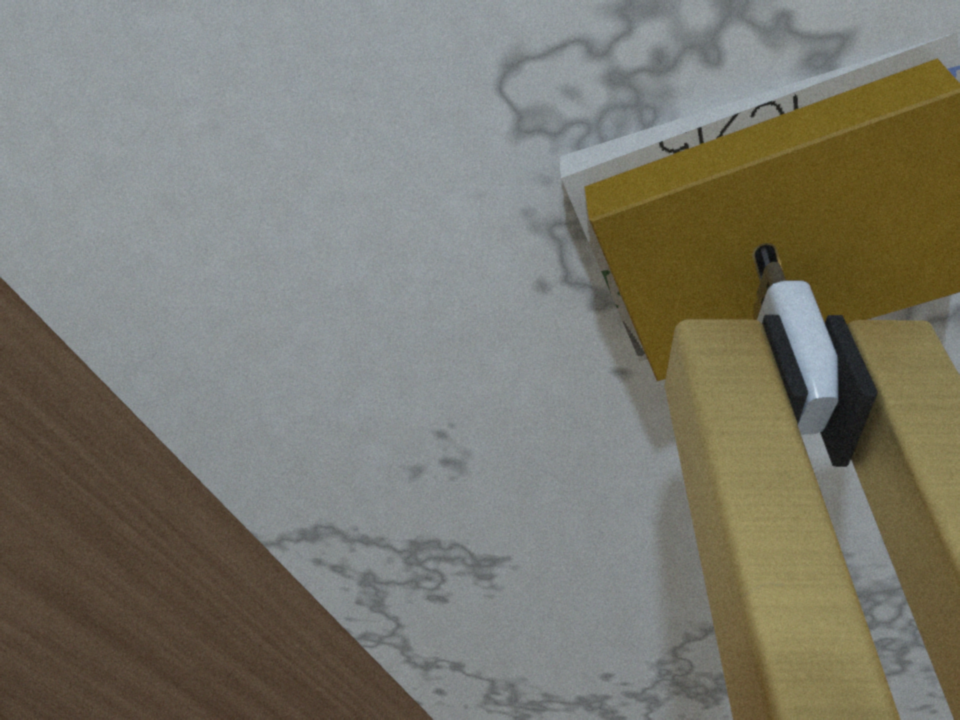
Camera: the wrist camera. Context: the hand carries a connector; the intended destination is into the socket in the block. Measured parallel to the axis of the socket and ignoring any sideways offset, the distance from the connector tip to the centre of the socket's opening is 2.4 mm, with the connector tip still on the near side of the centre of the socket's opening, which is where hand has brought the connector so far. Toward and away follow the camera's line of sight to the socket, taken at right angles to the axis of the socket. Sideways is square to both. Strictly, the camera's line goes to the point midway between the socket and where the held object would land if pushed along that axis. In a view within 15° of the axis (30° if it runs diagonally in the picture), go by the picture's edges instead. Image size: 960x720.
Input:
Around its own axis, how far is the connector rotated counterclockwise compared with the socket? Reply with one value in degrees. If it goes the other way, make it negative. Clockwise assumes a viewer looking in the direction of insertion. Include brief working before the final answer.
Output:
Across its tip, its midline runs from (760, 279) to (775, 278)
Matched to the socket, that would run from (760, 281) to (775, 276)
So it's rolled about 23° clockwise
Answer: -23
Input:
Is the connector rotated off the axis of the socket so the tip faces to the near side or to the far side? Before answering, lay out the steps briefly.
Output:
If it were straight, the connector would be seen about 40° from end-on
It's seen about 49° from end-on
Its rear end leans 49 - 40 = 9° to the far side, so its tip points to the near side
Answer: near side
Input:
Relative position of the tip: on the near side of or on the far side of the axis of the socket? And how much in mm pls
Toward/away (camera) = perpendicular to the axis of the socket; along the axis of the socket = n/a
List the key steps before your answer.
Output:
Tip at (767, 279), socket at (768, 266)
Gap along the axis ≈ 2.4 mm
Pushed straight in, it lands at (764, 270)
Its miss has a component of 2.4 px to the far side
Scale that way ≈ 4.72 px/mm
Offset = 2.4 / 4.72 = 0.5 mm
Answer: far side, 0.5 mm
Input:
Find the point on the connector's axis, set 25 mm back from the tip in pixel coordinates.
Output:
(811, 402)
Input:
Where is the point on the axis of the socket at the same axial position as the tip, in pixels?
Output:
(771, 275)
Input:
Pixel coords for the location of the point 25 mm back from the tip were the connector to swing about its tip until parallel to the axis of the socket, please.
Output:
(807, 384)
